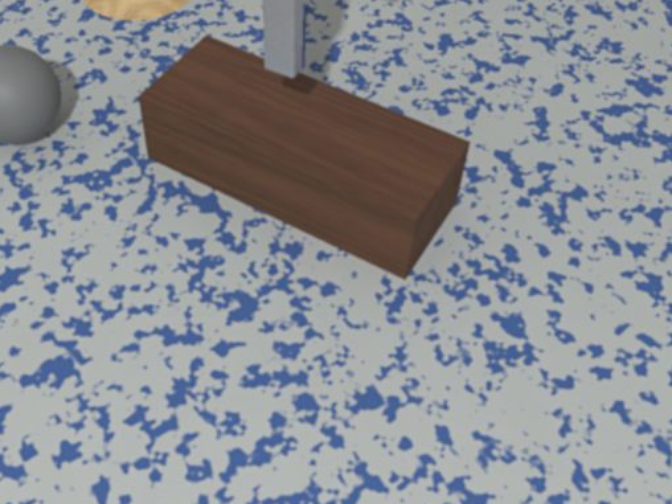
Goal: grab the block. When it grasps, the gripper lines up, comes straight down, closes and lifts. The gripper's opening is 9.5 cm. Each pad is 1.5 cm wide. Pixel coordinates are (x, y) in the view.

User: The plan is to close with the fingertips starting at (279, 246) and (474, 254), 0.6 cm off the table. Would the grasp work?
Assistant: No.
